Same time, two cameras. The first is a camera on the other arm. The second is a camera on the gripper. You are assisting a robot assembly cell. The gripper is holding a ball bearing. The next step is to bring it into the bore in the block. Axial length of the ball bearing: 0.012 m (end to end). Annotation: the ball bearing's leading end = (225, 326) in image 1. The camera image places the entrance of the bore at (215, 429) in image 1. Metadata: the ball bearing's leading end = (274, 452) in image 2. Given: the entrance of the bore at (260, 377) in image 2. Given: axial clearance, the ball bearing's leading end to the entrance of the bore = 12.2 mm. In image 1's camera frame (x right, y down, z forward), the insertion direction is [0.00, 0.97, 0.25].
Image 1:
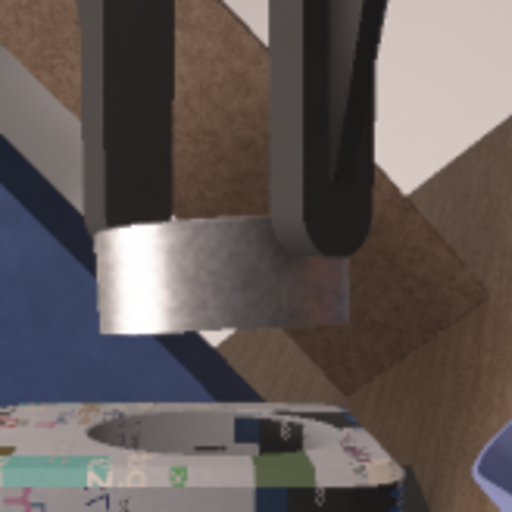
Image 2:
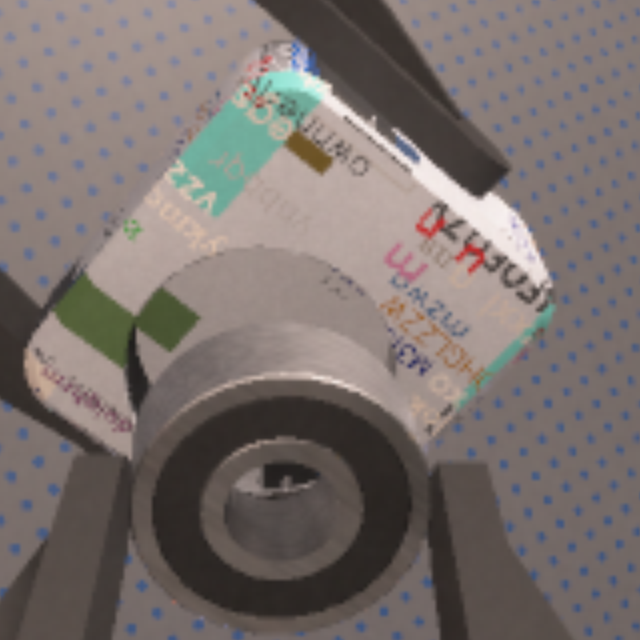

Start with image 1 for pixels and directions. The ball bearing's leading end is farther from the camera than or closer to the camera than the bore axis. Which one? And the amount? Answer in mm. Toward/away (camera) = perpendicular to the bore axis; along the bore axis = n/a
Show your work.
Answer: Image 1: leading end at (225, 326), bore at (215, 429)
Image 2: leading end at (274, 452), bore at (260, 377)
Let g be the gap along the axis, d the offset away from image 1's camera, and s the offset to the right in image 1
s ≈ 1.0 mm
In image 1 it looks 12.6 mm out along the axis: 0.98 g + 0.18 d = 12.6
In image 2 it looks 1.9 mm across the axis (right is positive): 0.77 d - 0.63 s = 1.9
Solving: g = 12.3 mm, d = 3.3 mm
Final answer: Farther, 3.3 mm

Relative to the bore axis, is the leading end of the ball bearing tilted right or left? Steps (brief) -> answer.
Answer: Leading end at (225, 326)
10 mm back along its center line: (221, 244)
If it were straight, that would be at (225, 244)
The difference has a component of 4.4 px left
At about 8.27 px/mm, that's 4.4 / 8.27 = 0.5 mm
Its rear end leans asin(0.5 / 10) = 3° that way, so its leading end points right
Final answer: Right

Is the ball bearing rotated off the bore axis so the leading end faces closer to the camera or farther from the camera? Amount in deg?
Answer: Closer, 4°
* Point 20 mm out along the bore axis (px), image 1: (216, 262)
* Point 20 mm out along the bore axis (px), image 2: (255, 464)
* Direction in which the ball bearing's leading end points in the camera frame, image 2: [-0.07, -0.50, 0.86]
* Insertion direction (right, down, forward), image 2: [0.01, -0.50, 0.87]
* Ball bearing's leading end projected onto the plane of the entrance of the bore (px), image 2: (275, 401)
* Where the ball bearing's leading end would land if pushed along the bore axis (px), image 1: (224, 424)

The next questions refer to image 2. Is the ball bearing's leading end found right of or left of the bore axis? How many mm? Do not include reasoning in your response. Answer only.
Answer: Right, 1.9 mm

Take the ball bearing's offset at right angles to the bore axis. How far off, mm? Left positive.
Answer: -1.9 mm
